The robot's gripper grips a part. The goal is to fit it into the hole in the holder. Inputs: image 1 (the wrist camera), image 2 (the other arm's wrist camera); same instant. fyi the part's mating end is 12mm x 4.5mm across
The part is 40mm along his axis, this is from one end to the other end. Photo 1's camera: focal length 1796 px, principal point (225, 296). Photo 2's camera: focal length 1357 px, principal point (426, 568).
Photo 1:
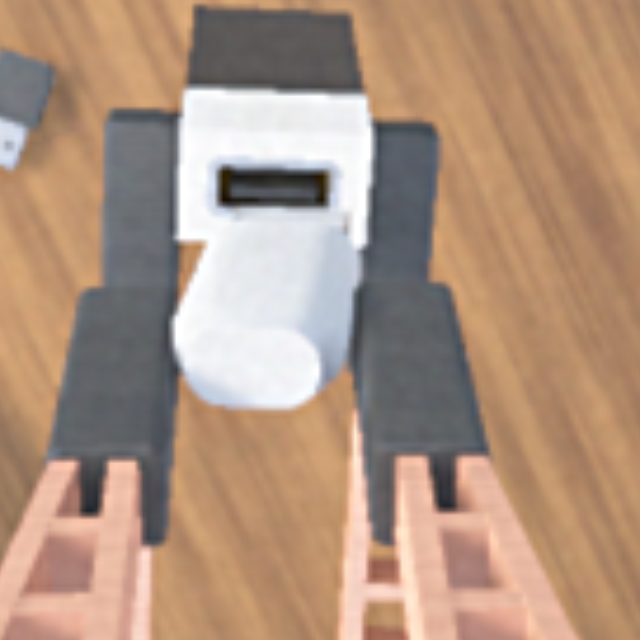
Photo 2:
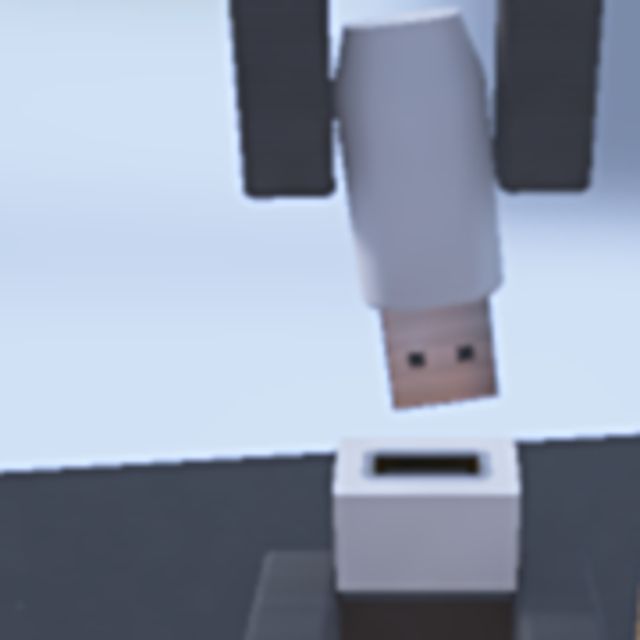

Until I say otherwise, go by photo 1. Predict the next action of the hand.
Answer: Tilt the part's tail end 6 degrees to the right and 6 degrees further from the camera, pivoting on its tip. Roll it 4 degrees clockwise, as seen from its tail end. Shift the part 2.0 mm to the left and 0.9 mm nearer to the camera. Then slide it straight in.

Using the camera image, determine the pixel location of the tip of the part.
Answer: (293, 228)

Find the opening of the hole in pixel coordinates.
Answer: (273, 189)

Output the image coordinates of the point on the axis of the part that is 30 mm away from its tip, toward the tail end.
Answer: (263, 327)

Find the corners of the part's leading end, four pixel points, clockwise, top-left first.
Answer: (237, 206), (350, 209), (350, 249), (237, 247)

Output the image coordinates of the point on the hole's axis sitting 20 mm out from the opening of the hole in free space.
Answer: (275, 264)

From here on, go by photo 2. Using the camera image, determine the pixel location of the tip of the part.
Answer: (445, 398)

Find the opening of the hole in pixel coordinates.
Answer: (426, 464)

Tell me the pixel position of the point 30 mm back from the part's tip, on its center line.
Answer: (412, 120)

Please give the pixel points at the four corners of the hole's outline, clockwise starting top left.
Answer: (372, 454), (480, 454), (481, 476), (371, 476)

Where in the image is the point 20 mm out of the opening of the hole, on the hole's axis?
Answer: (426, 302)

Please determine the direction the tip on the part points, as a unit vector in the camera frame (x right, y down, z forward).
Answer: [0.12, 0.87, 0.48]

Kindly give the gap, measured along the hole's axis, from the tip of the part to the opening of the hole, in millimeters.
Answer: 8.9 mm

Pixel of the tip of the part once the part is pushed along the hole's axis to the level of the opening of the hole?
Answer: (444, 468)

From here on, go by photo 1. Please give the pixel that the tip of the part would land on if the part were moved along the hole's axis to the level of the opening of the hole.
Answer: (292, 195)
